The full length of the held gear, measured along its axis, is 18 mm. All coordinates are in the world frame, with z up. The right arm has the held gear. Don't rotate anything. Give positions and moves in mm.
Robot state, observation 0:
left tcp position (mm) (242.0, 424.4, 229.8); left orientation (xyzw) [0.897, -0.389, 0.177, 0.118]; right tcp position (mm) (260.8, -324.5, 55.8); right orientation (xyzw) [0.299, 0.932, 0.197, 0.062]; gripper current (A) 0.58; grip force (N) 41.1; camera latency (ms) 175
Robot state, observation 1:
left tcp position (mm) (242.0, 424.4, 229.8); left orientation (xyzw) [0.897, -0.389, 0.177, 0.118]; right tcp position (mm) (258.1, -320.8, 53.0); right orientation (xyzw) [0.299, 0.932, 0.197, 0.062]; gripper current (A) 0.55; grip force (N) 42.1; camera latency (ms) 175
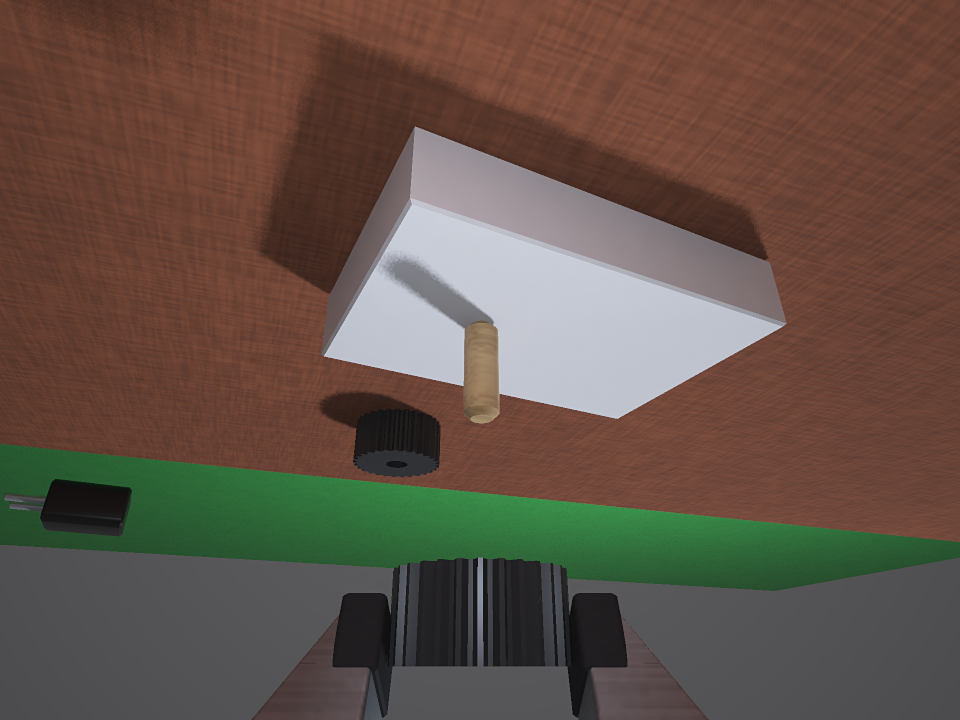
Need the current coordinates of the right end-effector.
(258.1, -320.8, 53.0)
